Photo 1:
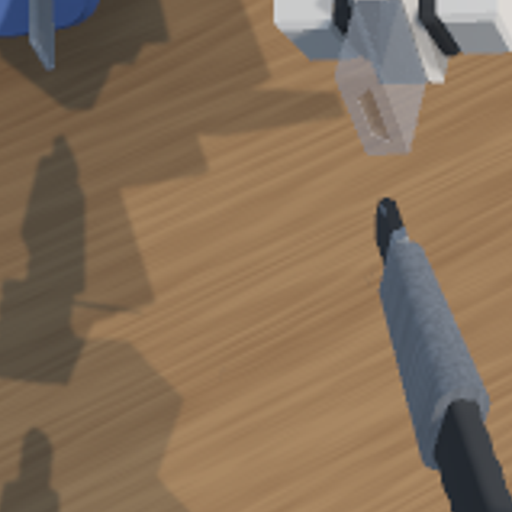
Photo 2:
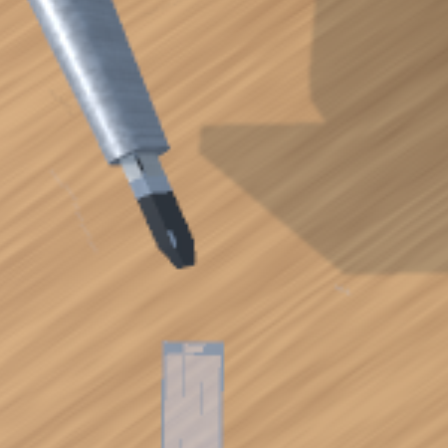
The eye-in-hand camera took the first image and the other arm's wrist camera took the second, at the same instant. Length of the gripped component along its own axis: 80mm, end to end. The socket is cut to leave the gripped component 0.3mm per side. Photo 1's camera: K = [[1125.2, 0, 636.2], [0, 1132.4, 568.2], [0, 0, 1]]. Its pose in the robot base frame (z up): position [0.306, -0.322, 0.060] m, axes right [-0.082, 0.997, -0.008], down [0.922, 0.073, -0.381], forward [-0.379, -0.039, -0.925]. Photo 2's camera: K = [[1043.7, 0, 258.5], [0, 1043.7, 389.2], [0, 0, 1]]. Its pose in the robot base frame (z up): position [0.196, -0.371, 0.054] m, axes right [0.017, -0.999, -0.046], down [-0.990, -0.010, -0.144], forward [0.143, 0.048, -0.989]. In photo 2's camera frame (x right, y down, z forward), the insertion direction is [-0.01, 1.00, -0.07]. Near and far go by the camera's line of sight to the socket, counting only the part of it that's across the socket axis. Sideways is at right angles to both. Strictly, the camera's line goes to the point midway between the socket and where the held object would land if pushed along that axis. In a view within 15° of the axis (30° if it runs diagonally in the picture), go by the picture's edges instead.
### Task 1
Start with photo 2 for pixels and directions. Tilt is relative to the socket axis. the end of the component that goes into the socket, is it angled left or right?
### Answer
right
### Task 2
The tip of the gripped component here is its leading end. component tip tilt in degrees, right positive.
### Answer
25
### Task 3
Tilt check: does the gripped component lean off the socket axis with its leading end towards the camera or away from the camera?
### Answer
Away
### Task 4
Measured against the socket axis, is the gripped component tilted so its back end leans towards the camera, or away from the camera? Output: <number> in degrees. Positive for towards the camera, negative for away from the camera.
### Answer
5
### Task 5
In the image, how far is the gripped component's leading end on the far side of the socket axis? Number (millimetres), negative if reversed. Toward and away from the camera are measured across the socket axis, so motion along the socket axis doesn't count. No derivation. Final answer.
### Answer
5.6
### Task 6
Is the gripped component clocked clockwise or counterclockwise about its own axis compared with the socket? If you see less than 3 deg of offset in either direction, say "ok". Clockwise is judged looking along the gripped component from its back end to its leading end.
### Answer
Clockwise
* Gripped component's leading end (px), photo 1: (379,209)
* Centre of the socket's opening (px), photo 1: (372,116)
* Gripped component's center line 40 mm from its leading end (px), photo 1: (466,464)
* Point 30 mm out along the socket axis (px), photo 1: (317,328)
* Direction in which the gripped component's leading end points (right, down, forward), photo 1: [-0.33, -0.77, 0.54]
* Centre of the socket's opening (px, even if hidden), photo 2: (193,348)
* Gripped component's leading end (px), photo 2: (188,266)
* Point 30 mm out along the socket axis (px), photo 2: (198,25)
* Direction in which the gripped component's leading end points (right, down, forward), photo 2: [0.40, 0.91, 0.05]
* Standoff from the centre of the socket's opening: 8.6 mm
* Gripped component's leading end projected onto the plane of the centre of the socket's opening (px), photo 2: (186,354)
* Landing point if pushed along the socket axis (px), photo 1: (393,155)
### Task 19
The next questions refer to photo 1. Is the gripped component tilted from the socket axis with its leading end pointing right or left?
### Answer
Left
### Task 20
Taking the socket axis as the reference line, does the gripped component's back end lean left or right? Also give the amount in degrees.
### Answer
Right, 19 deg
